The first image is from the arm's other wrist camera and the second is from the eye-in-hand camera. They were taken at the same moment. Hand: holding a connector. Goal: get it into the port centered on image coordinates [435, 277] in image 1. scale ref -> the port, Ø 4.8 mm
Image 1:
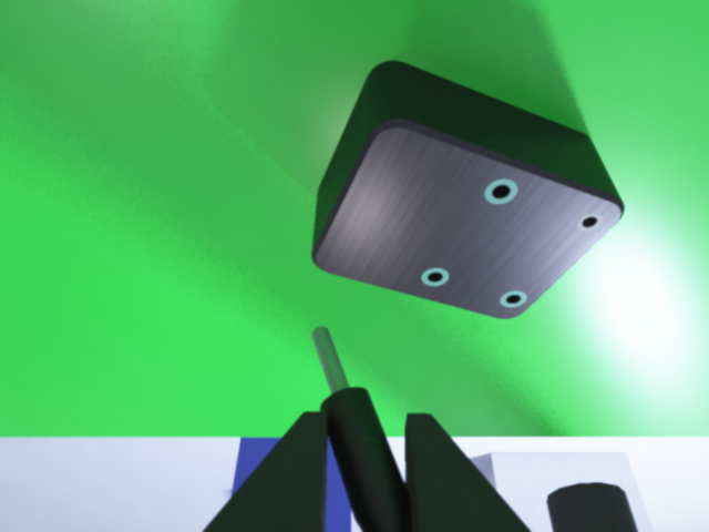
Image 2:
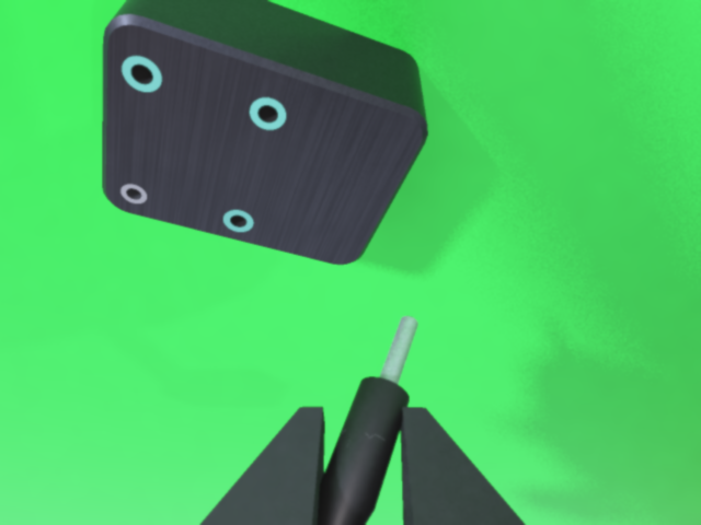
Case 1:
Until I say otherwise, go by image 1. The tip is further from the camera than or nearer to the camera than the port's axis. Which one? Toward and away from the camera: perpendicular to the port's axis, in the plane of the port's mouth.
Nearer
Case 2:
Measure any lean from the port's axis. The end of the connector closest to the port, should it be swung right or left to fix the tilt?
It should be swung right.
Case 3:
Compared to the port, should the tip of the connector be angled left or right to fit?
Right.
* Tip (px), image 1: (318, 330)
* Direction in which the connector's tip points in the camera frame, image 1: [-0.32, -0.69, 0.65]
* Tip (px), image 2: (410, 319)
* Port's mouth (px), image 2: (267, 114)
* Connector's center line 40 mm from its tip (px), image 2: (344, 504)
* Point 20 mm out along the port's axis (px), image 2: (256, 167)
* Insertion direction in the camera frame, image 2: [0.01, -0.74, 0.67]
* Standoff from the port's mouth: 39.1 mm
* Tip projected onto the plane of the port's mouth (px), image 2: (400, 200)
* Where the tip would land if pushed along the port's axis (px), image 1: (327, 210)
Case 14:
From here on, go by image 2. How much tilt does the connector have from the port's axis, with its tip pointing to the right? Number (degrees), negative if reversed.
19
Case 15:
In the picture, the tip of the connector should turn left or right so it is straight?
left
